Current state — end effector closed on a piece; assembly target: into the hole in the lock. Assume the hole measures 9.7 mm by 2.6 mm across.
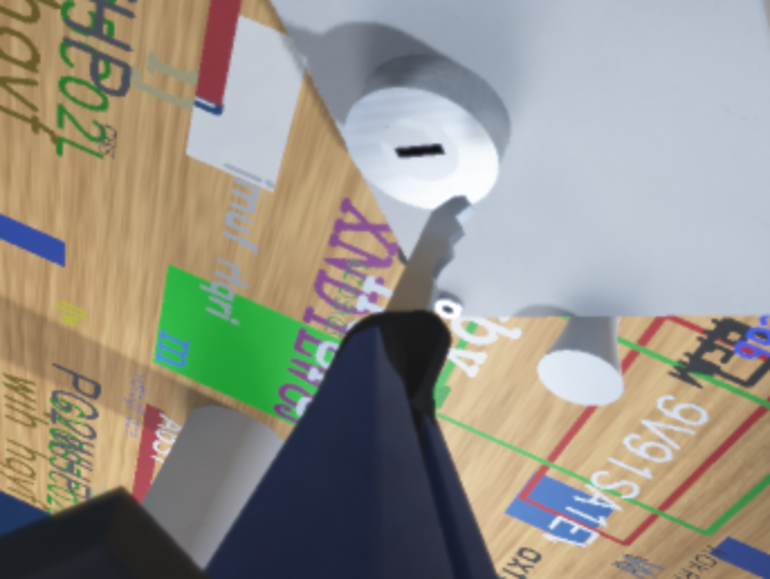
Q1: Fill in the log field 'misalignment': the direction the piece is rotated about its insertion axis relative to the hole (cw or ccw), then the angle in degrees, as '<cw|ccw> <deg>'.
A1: ccw 7

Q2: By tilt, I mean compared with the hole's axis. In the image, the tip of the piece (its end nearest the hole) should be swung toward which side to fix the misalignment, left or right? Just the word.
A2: left

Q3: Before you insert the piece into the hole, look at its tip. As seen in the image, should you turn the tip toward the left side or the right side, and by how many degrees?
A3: The left side, 2 degrees

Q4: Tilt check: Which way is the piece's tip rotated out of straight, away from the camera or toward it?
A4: The tip is rotated 5° toward the camera.

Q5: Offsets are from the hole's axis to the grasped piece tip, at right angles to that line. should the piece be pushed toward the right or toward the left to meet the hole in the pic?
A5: toward the left

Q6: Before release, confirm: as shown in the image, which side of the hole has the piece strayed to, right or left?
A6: Right
